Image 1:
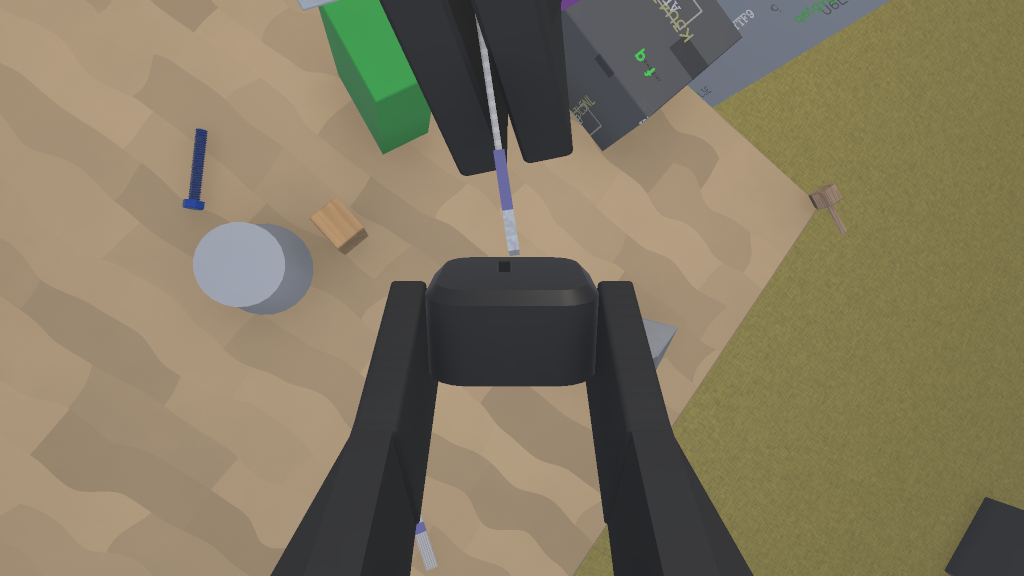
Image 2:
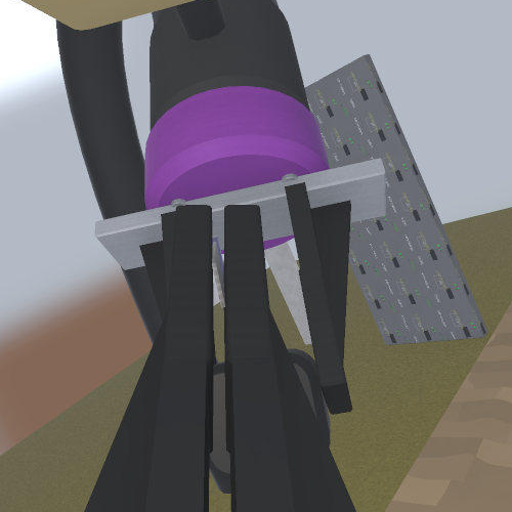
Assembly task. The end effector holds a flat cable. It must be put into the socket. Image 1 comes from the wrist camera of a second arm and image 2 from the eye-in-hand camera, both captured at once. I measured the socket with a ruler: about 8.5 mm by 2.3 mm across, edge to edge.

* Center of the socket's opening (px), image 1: (504, 265)
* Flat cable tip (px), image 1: (514, 253)
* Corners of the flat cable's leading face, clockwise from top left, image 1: (508, 251), (519, 249), (519, 254), (510, 256)
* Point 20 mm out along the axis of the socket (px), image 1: (503, 155)
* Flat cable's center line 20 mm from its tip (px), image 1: (486, 65)
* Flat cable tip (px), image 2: (218, 251)
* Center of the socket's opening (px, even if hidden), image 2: (269, 437)
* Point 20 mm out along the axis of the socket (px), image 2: (257, 461)
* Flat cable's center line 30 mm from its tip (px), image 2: (218, 281)
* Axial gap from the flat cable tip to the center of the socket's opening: 12.4 mm
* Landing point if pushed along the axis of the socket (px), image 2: (229, 256)
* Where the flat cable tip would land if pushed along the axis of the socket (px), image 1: (514, 360)
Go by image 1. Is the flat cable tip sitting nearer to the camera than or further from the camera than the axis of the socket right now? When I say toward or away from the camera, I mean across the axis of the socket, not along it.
Nearer
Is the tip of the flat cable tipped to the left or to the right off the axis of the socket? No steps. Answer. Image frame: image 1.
Right
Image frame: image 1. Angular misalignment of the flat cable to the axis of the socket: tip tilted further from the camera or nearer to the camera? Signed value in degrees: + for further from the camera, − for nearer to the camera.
-18
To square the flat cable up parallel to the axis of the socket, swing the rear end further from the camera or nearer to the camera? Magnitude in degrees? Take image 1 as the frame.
Nearer, 18°
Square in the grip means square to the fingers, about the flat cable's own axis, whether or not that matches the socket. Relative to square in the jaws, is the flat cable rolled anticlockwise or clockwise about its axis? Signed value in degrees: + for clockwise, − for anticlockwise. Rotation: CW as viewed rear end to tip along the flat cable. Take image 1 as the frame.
-12
